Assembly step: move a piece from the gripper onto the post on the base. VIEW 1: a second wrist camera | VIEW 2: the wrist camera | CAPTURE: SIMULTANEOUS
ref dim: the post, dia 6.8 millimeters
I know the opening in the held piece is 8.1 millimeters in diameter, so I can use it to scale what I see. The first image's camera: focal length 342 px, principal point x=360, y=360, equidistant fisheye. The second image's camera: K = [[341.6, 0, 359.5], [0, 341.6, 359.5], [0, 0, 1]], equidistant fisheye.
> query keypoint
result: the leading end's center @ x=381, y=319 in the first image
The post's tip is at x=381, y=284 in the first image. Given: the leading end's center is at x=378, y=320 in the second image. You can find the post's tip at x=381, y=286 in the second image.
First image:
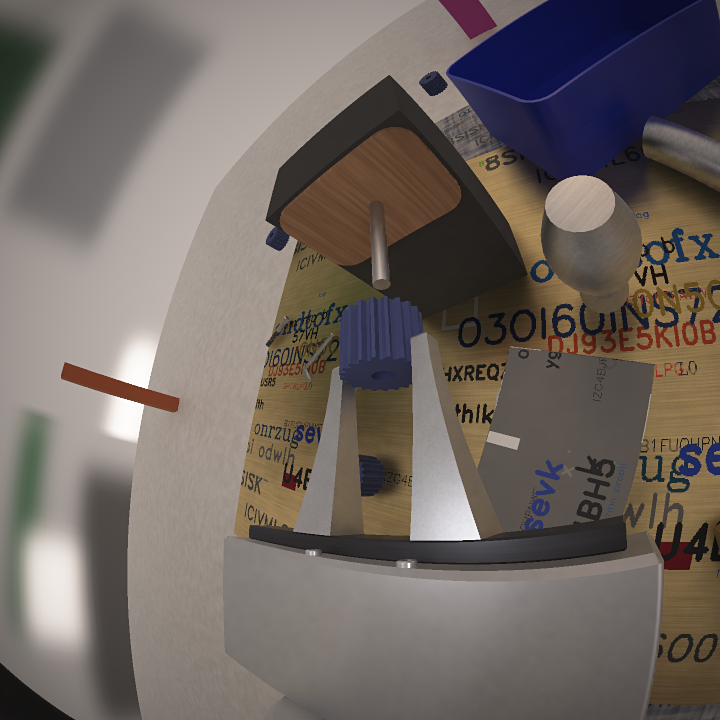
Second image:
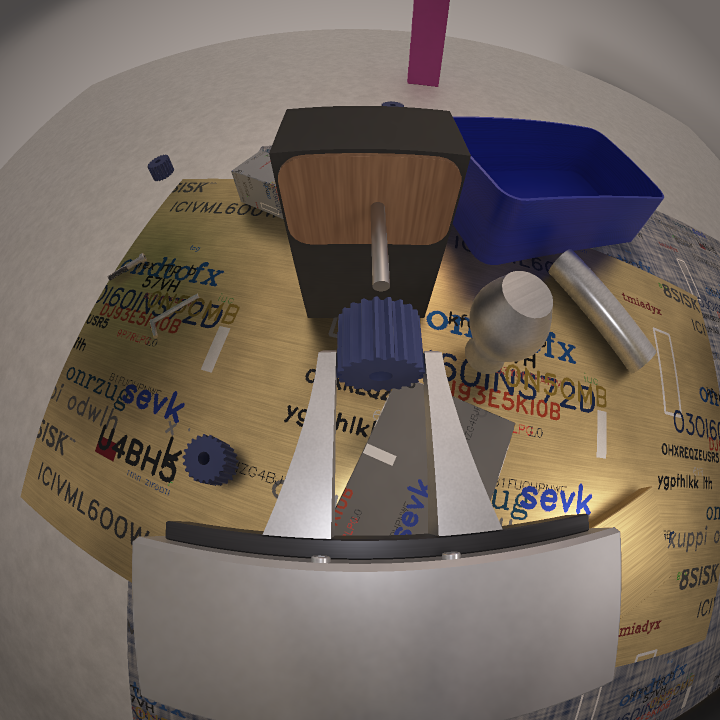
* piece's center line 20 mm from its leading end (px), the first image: x=383, y=370
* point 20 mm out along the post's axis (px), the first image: x=384, y=329
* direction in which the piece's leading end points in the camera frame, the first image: [-0.01, -0.90, 0.43]
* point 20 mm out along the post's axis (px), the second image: x=383, y=331
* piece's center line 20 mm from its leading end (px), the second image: x=380, y=370
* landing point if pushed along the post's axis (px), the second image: x=377, y=286
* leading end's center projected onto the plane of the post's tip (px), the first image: x=379, y=286
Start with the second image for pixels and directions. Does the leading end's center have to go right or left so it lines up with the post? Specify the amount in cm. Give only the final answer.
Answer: right, 0.1 cm
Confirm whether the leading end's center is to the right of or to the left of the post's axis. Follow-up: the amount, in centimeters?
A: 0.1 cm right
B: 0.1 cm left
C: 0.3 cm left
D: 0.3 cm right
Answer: B
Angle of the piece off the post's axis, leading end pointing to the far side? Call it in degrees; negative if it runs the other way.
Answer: 1
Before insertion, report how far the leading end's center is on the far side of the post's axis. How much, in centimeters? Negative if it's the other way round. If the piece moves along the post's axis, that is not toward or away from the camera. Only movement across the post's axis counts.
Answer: 0.0
